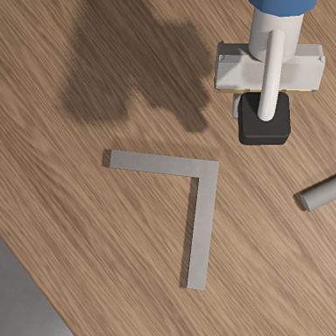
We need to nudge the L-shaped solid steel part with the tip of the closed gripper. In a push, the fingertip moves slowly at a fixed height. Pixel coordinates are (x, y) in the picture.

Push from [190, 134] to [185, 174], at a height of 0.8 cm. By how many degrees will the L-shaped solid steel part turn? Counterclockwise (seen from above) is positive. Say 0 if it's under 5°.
0
